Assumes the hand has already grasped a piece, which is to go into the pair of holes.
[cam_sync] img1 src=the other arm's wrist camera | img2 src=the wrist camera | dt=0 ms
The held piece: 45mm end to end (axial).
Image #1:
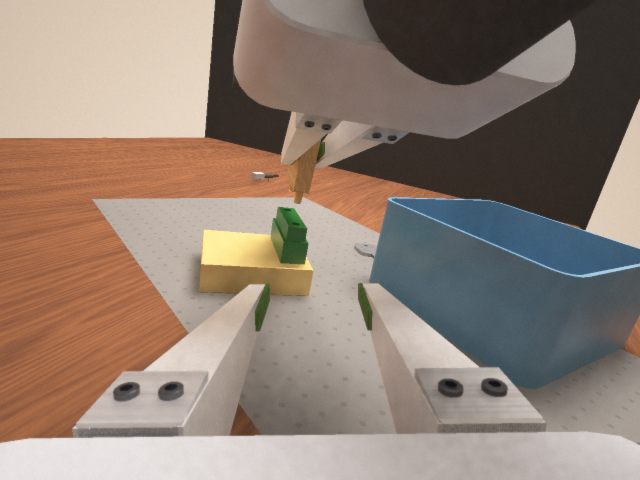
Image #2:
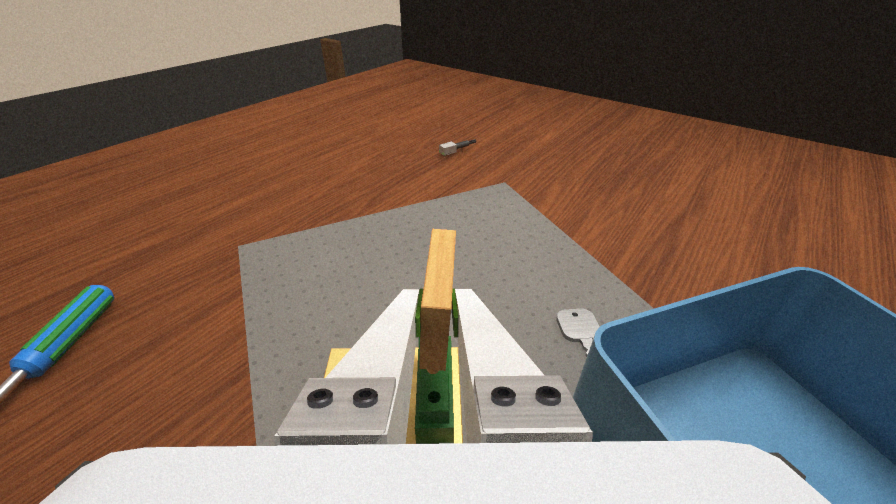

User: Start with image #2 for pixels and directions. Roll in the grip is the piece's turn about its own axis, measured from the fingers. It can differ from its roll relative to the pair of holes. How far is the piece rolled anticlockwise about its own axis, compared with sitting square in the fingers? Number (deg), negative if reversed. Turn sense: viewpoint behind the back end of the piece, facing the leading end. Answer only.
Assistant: -4.2
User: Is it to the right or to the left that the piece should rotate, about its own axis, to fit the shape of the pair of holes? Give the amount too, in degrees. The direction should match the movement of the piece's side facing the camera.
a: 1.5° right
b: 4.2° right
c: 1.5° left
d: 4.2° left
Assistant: b
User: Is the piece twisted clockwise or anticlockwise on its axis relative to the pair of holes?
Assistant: Clockwise
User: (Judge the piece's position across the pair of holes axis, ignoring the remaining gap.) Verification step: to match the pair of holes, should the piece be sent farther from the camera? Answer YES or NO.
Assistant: NO
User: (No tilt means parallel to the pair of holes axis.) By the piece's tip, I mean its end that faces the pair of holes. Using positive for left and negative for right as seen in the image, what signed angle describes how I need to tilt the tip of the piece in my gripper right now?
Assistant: -2.9°
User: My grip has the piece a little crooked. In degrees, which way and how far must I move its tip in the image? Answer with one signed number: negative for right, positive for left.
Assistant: -2.9°
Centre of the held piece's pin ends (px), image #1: [294, 196]
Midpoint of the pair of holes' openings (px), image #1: [291, 216]
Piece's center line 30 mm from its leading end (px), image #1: [303, 154]
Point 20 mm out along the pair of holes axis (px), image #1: [295, 189]
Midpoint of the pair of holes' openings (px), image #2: [434, 364]
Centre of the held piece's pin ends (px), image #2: [435, 338]
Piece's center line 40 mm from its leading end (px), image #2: [439, 273]
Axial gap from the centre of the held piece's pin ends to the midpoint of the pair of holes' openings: 13.4 mm
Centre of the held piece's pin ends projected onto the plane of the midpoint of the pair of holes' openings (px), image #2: [436, 356]
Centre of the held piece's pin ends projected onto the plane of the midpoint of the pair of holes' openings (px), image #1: [291, 214]
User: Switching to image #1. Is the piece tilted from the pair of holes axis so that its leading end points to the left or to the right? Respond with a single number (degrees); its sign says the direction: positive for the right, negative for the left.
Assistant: -3.0
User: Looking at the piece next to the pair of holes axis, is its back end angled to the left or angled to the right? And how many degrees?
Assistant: Right, 3.0°
